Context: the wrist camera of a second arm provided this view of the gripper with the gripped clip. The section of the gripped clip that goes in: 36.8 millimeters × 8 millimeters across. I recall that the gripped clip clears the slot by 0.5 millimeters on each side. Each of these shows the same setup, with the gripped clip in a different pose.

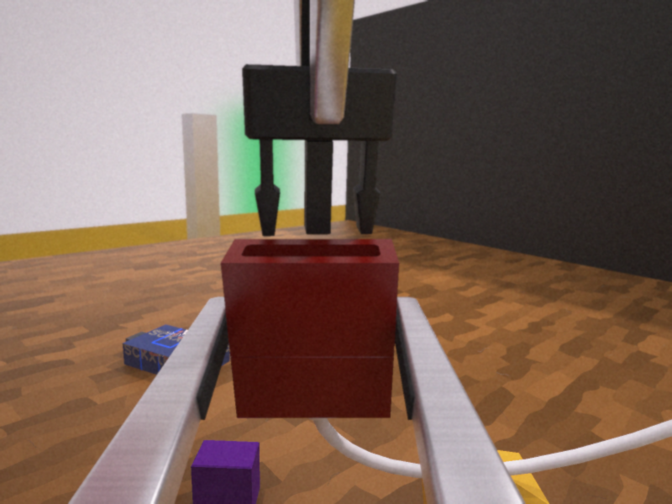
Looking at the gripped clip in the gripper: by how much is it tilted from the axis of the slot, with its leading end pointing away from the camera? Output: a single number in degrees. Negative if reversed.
1

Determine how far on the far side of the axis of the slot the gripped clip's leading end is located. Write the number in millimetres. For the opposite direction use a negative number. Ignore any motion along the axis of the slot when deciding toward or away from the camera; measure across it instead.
14.2

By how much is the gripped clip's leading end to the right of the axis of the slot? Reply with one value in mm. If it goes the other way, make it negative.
1.7
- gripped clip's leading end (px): (317, 230)
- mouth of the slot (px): (311, 250)
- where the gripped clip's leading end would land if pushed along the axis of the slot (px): (317, 232)

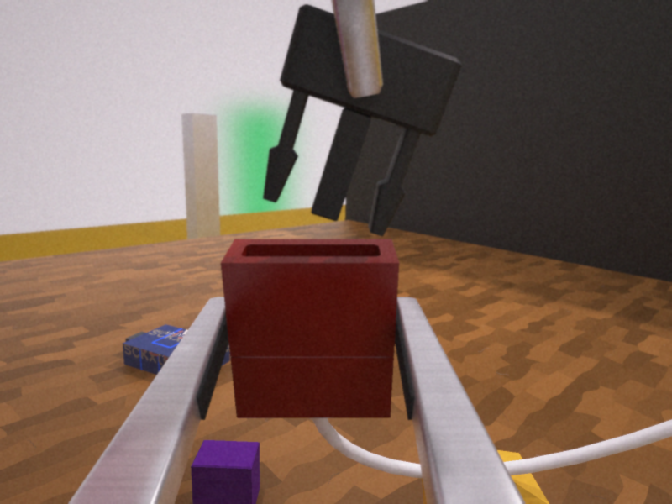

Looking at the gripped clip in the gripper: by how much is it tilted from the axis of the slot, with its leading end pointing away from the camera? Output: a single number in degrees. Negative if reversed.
-5

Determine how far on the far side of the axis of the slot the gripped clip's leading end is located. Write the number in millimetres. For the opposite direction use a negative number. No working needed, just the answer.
-0.2

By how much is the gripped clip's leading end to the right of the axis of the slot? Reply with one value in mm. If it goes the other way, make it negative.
3.5
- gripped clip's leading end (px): (323, 215)
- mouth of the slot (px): (311, 250)
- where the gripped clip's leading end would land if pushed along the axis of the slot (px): (324, 250)

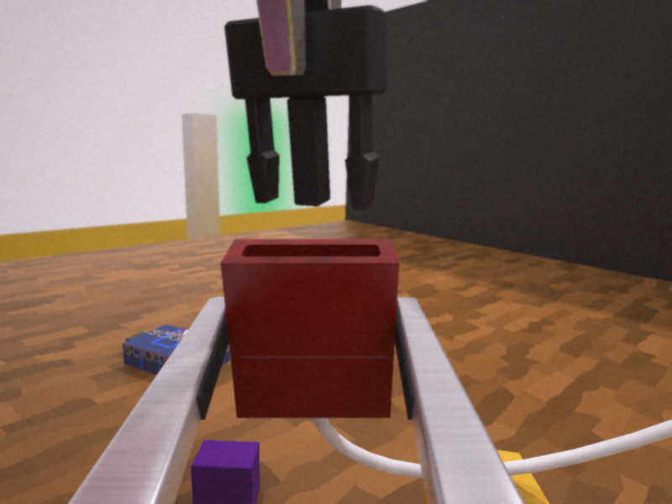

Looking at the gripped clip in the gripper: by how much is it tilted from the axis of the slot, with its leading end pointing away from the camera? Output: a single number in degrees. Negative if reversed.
-2

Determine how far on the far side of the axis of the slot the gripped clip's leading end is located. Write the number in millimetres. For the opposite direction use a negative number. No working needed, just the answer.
4.9

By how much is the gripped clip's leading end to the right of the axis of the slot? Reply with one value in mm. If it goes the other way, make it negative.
0.6
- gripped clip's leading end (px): (312, 203)
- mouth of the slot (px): (311, 250)
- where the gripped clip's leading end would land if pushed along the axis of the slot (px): (313, 243)

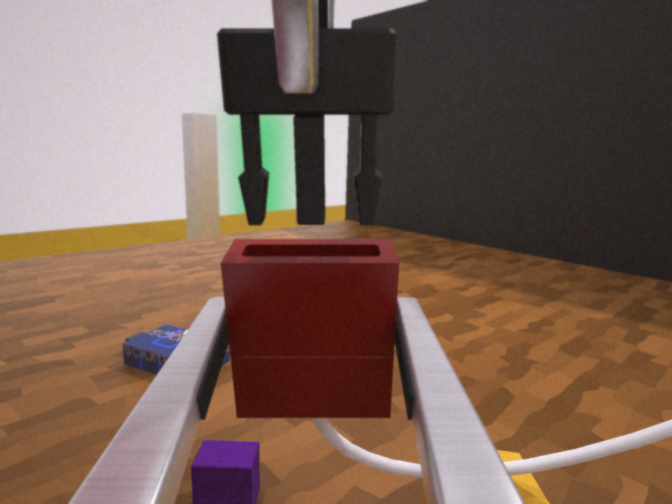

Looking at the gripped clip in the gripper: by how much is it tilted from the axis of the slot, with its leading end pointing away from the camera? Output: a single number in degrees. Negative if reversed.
0

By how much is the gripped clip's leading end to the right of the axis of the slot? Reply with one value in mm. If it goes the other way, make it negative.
0.2
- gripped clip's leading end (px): (311, 220)
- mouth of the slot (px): (311, 250)
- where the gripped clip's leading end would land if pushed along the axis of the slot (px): (312, 250)

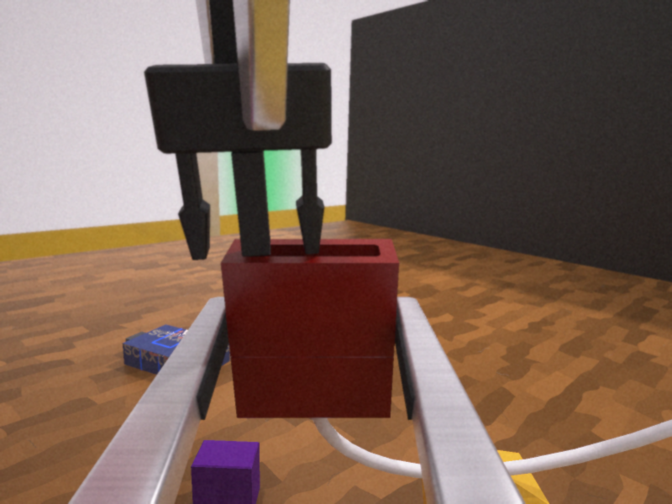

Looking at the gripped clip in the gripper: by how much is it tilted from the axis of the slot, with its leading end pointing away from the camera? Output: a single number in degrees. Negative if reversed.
4

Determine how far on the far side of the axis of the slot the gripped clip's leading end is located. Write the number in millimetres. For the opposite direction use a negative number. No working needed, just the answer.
-1.2

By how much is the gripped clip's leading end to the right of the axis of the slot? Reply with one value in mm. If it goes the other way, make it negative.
-14.9
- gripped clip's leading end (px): (256, 250)
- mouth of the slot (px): (311, 250)
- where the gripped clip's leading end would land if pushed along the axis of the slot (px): (257, 254)

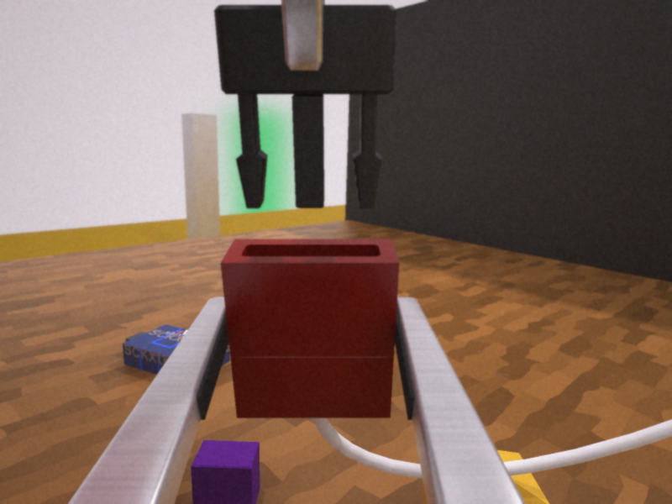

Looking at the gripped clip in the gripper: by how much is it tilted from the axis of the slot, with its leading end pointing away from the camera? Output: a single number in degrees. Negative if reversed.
0

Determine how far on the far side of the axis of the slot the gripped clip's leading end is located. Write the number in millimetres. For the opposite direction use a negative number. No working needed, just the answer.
0.0

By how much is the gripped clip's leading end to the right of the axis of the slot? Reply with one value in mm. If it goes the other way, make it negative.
0.0
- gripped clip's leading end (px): (310, 204)
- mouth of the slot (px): (311, 250)
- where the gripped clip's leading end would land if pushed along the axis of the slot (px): (311, 250)

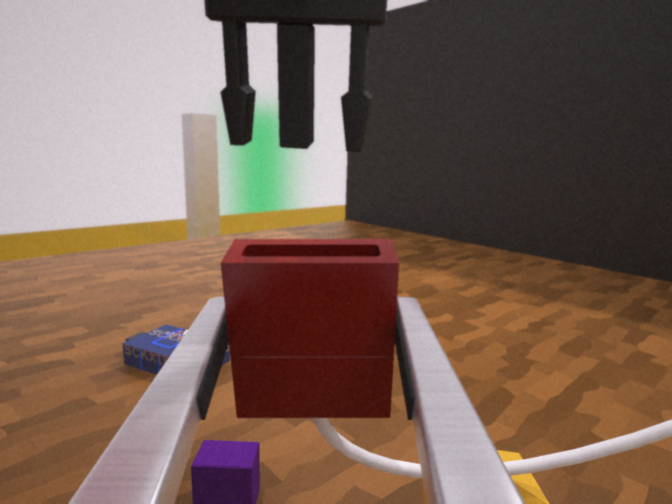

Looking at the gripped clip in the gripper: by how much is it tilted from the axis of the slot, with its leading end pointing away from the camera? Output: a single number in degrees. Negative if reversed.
3

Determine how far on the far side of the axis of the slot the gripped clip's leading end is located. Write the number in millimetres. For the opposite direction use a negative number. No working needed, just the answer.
1.0

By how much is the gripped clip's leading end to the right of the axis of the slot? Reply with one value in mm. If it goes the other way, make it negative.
-3.1
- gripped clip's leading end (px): (297, 145)
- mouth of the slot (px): (311, 250)
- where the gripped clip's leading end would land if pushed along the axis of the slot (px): (300, 249)

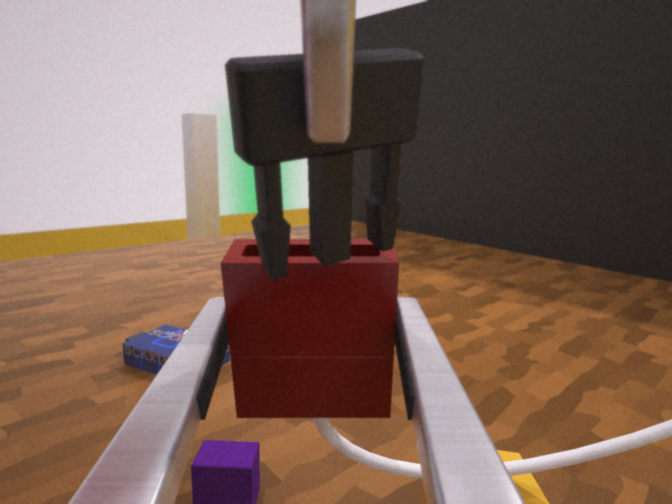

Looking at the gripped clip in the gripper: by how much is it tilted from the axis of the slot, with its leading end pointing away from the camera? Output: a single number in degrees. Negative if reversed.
9

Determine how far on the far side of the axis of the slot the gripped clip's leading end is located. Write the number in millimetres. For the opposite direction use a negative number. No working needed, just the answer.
-12.3

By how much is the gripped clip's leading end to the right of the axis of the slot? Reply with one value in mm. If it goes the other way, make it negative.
4.8
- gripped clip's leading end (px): (329, 256)
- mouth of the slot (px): (311, 250)
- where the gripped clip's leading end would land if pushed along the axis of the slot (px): (329, 268)
